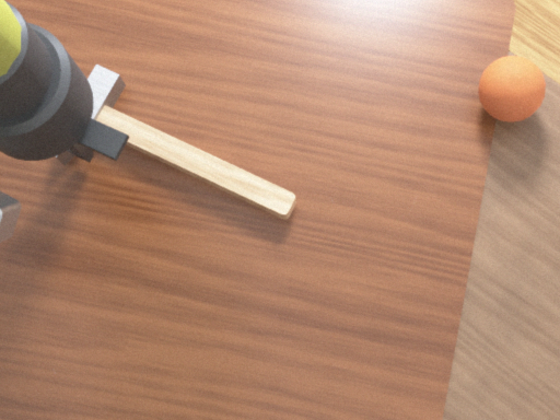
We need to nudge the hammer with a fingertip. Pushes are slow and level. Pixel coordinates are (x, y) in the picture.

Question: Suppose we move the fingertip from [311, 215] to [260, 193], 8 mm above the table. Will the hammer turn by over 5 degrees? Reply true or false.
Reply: false
